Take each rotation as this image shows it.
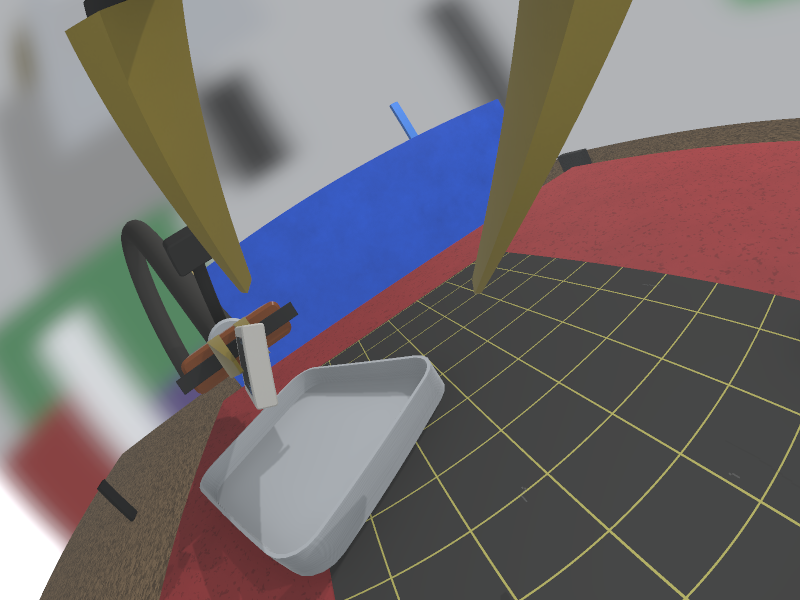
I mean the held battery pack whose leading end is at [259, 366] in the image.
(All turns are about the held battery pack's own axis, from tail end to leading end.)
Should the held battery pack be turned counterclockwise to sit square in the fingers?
yes

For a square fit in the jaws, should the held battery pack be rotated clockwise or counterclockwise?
counterclockwise
